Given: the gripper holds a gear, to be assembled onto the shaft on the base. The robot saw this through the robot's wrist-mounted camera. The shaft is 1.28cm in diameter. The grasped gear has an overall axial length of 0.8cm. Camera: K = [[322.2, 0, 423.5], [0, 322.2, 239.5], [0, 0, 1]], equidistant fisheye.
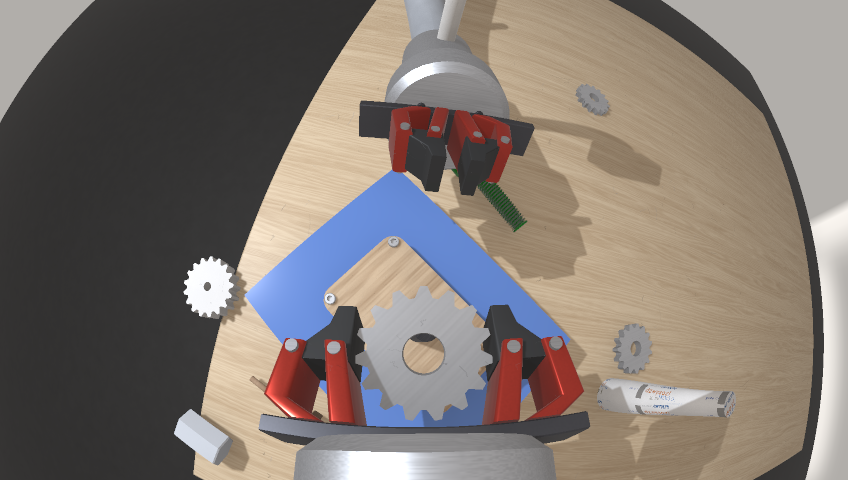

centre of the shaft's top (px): [426, 328]
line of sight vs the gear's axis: 2°
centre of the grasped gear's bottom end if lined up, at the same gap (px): [437, 324]
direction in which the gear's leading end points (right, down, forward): [0.00, 0.32, 0.95]
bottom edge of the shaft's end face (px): [426, 341]

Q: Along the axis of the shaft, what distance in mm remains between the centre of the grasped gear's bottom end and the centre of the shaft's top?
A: Hard to tell when looking along the axis: probably 27 to 44 mm. A look from the side would settle it.

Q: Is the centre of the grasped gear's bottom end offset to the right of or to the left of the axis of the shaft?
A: left

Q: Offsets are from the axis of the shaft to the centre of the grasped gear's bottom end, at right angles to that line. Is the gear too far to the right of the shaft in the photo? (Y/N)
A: N

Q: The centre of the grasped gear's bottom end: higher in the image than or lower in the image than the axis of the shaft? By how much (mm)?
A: 11 mm lower

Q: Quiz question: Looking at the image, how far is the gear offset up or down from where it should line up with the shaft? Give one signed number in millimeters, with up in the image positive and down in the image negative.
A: -11 mm
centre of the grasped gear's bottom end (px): [423, 353]
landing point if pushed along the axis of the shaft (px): [415, 351]
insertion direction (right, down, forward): [-0.13, 0.31, 0.94]
